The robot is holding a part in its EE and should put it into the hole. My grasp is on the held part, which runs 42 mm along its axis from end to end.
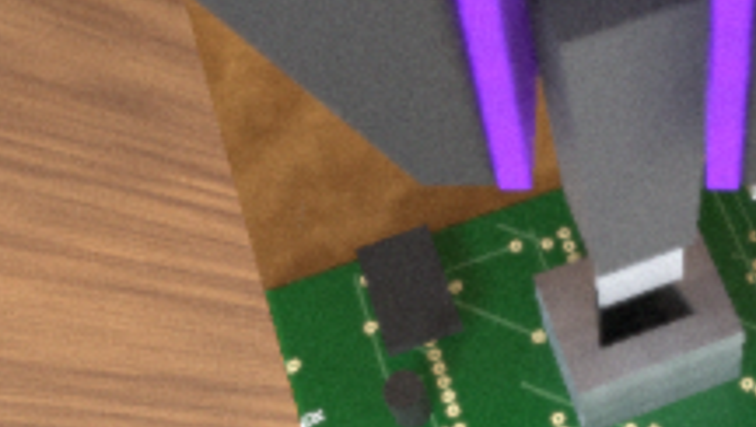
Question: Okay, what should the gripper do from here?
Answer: It's lined up and straight, so push it straight in.
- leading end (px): x=632, y=272
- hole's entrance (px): x=637, y=303
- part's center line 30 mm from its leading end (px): x=619, y=71
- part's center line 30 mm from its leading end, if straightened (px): x=619, y=71
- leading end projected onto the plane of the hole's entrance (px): x=634, y=303
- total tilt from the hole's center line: 0°
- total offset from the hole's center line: 0.03 cm
